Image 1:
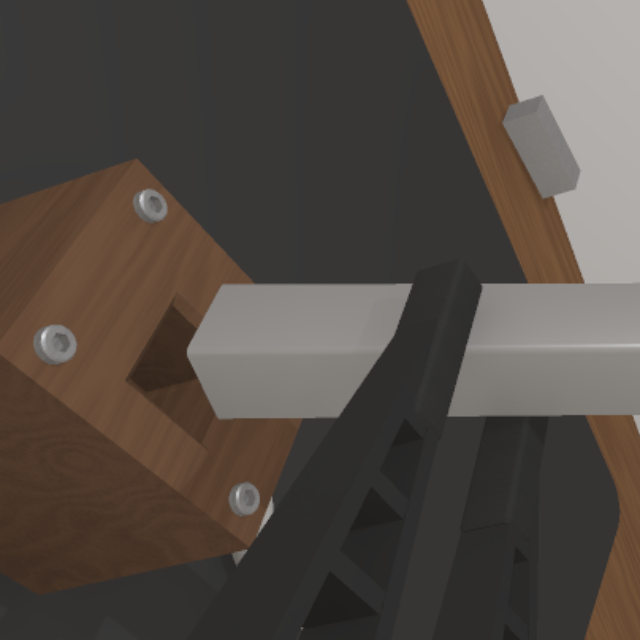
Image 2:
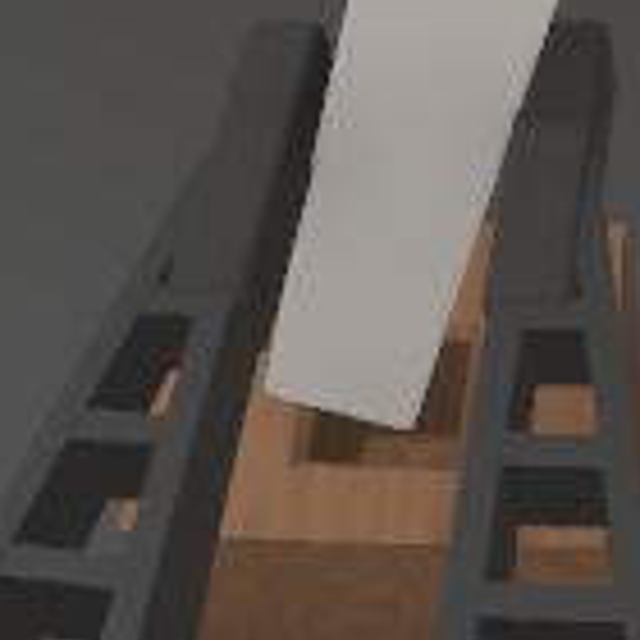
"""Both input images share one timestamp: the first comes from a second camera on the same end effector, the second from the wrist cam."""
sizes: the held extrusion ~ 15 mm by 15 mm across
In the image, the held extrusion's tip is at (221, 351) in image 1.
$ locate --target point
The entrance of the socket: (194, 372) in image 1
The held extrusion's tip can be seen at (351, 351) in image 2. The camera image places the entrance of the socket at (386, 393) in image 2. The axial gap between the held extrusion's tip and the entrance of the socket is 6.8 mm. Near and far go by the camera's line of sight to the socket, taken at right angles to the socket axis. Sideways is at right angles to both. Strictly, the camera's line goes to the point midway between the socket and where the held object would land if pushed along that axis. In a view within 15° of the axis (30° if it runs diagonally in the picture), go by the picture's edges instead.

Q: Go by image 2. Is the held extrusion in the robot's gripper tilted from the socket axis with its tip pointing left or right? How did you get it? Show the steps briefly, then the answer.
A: Tip at (351, 351)
30 mm back along its center line: (404, 156)
If it were straight, that would be at (281, 147)
The difference has a component of 114.0 px right
At about 11.42 px/mm, that's 114.0 / 11.42 = 10.0 mm
Its back end leans asin(10.0 / 30) = 19° that way, so its tip points left
So: Left
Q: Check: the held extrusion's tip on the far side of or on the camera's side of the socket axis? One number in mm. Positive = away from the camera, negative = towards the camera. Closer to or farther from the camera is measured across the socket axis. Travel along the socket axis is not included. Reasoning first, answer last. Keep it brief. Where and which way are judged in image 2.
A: Image 2: tip at (351, 351), socket at (386, 393)
Image 1: tip at (221, 351), socket at (194, 372)
Let g be the gap along the axis, d the offset away from image 2's camera, and s the offset to the right in image 2
s ≈ -1.9 mm
In image 2 it looks 5.0 mm out along the axis: 0.6 g + 0.8 d + 0.01 s = 5.0
In image 1 it looks -2.0 mm across the axis (down is positive): -0.89 d + 0.46 s = -2.0
Solving: g = 6.7 mm, d = 1.3 mm
So: 1.3
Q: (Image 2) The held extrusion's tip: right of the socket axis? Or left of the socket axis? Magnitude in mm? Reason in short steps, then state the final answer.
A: Tip at (351, 351), socket at (386, 393)
Gap along the axis ≈ 6.8 mm
Pushed straight in, it lands at (365, 390)
Its miss has a component of 18.9 px left
Scale that way ≈ 9.71 px/mm
Offset = 18.9 / 9.71 = 1.9 mm
So: 1.9 mm left
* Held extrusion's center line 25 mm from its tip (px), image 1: (388, 350)
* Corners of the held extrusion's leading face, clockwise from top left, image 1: (223, 281), (252, 350), (219, 421), (185, 351)
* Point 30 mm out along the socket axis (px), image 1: (361, 326)
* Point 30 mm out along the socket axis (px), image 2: (322, 201)
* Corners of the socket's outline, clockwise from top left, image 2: (325, 331), (468, 333), (452, 458), (302, 455)
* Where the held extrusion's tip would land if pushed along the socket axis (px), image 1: (184, 361)
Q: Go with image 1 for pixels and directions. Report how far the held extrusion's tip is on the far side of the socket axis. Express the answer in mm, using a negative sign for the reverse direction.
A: -1.1
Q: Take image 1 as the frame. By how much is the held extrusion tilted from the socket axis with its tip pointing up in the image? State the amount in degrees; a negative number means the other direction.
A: 15
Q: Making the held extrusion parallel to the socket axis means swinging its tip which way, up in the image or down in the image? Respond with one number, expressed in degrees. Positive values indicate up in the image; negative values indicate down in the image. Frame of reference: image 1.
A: -15
